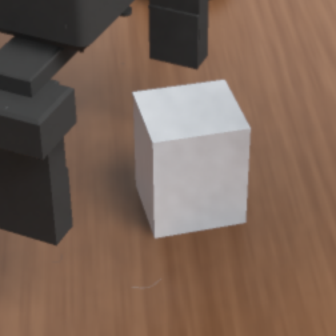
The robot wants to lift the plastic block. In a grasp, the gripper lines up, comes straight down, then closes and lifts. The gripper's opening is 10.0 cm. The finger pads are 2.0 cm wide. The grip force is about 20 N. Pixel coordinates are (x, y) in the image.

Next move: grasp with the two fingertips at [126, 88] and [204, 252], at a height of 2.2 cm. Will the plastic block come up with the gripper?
Yes.
